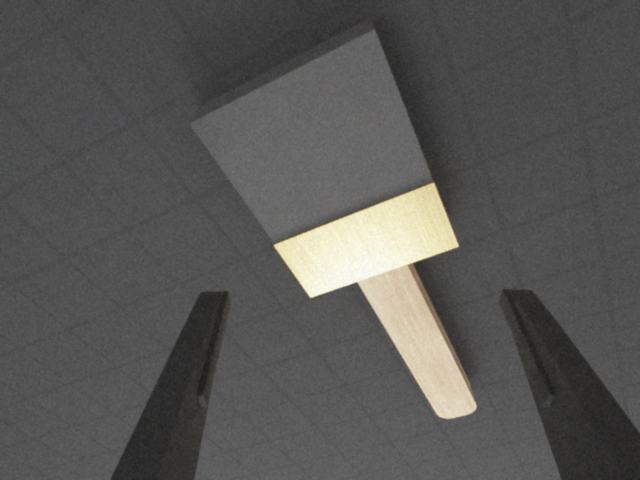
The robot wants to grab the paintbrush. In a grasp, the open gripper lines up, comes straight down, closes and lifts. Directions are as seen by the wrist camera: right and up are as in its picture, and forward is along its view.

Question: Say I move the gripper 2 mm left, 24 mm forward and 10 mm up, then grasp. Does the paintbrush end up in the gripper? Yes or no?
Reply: Yes

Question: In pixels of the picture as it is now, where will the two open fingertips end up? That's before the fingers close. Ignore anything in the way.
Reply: (237, 259) and (464, 258)

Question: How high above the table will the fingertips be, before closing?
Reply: 7 mm

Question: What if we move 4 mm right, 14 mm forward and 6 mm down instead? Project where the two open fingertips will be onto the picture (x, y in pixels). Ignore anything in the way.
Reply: (252, 309) and (496, 308)

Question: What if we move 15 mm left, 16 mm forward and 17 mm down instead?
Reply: (194, 342) and (433, 341)
